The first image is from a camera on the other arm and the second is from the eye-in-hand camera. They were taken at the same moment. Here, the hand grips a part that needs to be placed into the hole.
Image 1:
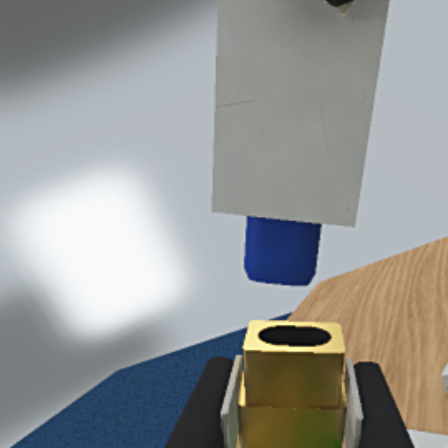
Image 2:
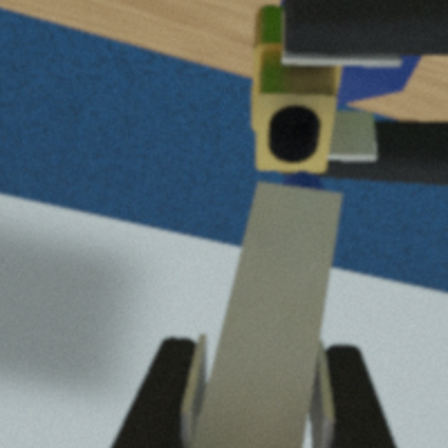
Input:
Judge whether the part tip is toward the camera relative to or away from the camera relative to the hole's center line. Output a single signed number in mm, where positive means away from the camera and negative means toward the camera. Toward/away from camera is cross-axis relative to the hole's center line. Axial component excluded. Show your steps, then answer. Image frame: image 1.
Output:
Image 1: tip at (278,281), hole at (294,335)
Image 2: tip at (302,193), hole at (293,135)
Let g be the gap along the axis, d the offset away from image 1's camera, and s the offset to the right in image 1
s ≈ -3.4 mm
In image 1 it looks 10.2 mm out along the axis: 0.92 g + 0.4 d + 0.01 s = 10.2
In image 2 it looks 2.1 mm across the axis (right is positive): -1.0 d + 0.03 s = 2.1
Solving: g = 12.1 mm, d = -2.2 mm
So: -2.2
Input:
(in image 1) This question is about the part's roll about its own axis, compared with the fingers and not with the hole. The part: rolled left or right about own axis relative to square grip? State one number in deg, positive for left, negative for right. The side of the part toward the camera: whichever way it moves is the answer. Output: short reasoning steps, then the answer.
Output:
Across its tip, its midline runs from (248,278) to (308,284)
Square in the fingers, that would run from (248,278) to (308,284)
So it's rolled about 0°
So: 0
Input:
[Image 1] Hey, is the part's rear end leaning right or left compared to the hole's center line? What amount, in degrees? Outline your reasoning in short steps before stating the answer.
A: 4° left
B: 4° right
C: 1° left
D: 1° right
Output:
Tip at (278,281)
30 mm back along its center line: (295,94)
If it were straight, that would be at (281,90)
The difference has a component of 14.6 px right
At about 6.28 px/mm, that's 14.6 / 6.28 = 2.3 mm
Its rear end leans asin(2.3 / 30) = 4° that way, so its tip points left
So: B
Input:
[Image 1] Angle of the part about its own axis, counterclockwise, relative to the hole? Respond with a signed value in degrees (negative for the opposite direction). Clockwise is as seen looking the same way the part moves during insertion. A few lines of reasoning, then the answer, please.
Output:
Across its tip, its midline runs from (248,278) to (308,284)
Matched to the hole, that would run from (248,278) to (308,284)
So it's rolled about 0°
So: 0
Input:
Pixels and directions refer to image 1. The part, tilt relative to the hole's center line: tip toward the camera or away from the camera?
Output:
Toward
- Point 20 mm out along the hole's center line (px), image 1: (297,235)
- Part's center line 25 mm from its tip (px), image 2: (283,289)
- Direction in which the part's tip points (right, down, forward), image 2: [0.19, -0.86, 0.47]
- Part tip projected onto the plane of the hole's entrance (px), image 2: (303,148)
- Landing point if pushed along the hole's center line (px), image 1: (277,339)
